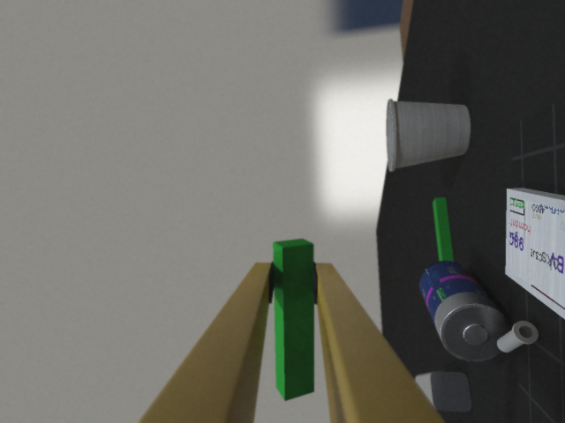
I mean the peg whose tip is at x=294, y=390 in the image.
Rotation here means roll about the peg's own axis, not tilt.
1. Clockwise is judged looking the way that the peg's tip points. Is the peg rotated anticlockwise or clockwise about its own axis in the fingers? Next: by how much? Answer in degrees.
Anticlockwise, 25.5°
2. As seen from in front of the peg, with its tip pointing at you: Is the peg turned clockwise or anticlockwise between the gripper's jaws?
Clockwise
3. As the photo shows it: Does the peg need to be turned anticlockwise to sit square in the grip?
No
